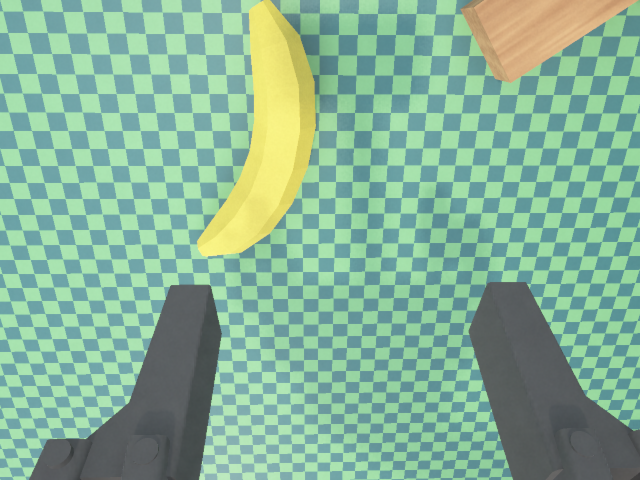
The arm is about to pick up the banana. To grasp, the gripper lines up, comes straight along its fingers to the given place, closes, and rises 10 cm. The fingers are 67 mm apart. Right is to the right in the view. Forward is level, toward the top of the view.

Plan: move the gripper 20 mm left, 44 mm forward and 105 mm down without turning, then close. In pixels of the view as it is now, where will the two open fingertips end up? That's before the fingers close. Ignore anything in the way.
(203, 85) and (363, 86)

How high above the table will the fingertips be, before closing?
11 mm

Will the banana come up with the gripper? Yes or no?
Yes

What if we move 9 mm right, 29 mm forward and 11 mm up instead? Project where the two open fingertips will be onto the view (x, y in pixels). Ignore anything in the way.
(240, 221) and (556, 219)

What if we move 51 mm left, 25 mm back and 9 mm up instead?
(17, 417) and (279, 413)

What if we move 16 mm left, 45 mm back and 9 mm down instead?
(184, 419) and (399, 416)

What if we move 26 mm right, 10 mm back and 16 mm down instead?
(318, 308) and (542, 306)

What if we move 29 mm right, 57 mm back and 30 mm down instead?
(326, 397) and (508, 394)

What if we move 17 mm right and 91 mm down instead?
(293, 195) and (448, 195)

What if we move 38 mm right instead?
(363, 309) and (620, 306)
